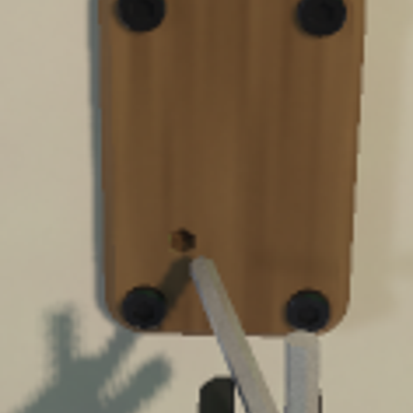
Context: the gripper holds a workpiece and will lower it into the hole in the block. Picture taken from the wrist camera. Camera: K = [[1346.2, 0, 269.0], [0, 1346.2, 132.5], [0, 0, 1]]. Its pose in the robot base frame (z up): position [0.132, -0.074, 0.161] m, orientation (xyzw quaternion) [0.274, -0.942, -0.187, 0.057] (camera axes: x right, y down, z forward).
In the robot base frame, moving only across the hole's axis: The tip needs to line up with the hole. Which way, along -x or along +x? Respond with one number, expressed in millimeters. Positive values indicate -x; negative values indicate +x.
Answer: -2.8
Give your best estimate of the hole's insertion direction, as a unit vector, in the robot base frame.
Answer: [0.00, 0.00, -1.00]
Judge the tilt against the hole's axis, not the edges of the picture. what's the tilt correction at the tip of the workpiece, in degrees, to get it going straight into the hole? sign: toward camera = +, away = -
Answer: +3°
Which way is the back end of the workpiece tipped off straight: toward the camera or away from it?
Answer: The back end is tipped toward the camera.
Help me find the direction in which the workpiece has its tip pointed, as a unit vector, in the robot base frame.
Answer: [0.18, 0.14, -0.97]
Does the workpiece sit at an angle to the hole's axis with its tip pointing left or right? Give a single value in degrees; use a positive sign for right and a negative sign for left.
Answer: -13
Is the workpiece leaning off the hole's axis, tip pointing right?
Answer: no
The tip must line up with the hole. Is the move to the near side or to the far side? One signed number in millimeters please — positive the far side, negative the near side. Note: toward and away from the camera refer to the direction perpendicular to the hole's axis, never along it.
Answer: -0.6
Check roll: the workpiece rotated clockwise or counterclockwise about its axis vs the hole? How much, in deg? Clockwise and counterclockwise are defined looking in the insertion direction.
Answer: Can't tell exactly from this view: somewhere between 20 degrees clockwise and 17 degrees counterclockwise. A closer look or another angle would help.
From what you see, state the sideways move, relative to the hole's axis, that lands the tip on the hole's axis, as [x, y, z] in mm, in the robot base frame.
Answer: [2.8, 0.7, 0.0]
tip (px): (201, 266)
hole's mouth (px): (181, 242)
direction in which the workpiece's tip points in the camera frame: [-0.23, -0.35, 0.91]
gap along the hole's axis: 4.7 mm
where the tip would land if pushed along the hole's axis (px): (202, 249)
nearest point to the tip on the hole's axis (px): (179, 259)
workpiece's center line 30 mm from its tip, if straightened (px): (189, 400)
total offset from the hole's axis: 2.9 mm
